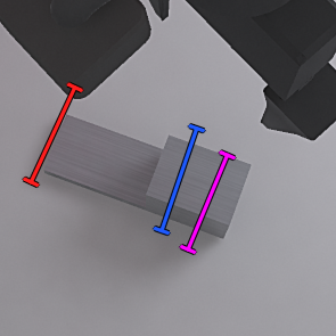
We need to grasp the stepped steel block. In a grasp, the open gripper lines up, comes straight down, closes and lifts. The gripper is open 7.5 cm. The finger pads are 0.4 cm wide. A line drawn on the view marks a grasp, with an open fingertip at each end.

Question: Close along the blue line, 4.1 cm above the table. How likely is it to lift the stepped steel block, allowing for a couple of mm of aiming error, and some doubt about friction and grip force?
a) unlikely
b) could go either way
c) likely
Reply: c
